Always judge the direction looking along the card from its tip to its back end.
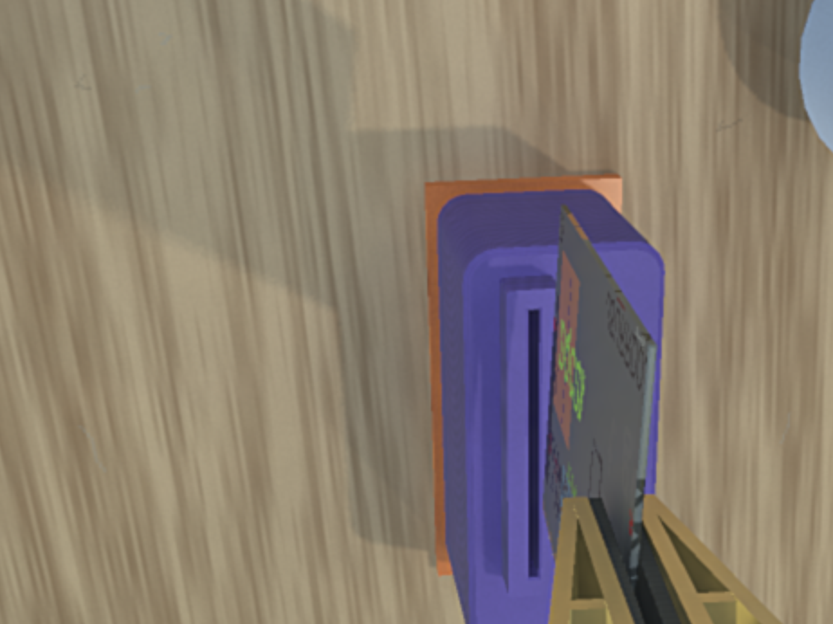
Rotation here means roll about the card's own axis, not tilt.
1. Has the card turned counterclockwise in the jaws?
Yes

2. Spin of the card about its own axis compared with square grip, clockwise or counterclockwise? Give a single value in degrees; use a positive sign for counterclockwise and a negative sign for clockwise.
4
